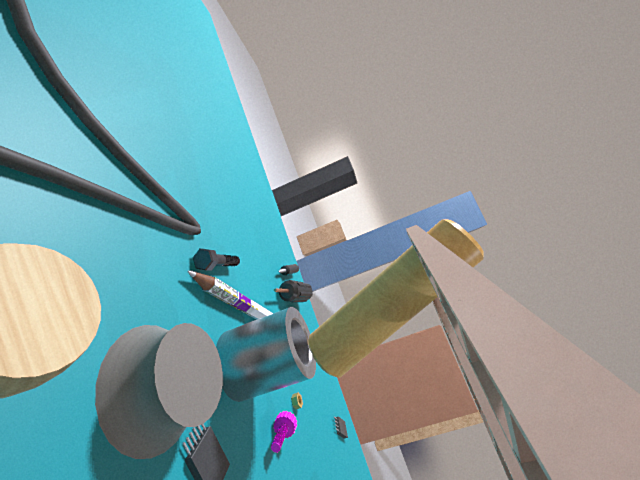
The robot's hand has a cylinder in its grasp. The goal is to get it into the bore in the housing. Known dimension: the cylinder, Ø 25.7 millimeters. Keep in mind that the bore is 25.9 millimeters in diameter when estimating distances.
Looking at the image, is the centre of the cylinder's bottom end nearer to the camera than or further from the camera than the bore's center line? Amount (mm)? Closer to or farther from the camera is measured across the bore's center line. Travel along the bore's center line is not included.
Nearer, 13 mm
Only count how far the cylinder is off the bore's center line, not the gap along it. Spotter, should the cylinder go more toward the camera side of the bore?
No
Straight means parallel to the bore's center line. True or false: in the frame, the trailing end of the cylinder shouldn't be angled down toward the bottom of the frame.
False
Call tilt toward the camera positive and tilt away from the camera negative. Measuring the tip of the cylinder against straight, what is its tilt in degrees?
-7°
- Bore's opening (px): x=301, y=341
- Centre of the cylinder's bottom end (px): x=323, y=356
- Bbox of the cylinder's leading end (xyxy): [308, 339, 337, 376]
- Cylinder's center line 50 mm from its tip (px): x=396, y=294
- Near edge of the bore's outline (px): x=294, y=342
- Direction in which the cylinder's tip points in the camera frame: [-0.72, 0.68, 0.15]
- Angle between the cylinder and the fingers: 100 degrees
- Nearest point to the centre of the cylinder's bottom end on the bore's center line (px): x=322, y=333
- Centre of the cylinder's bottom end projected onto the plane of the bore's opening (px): x=299, y=364
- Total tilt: 21 degrees
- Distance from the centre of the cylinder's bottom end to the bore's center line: 17 mm
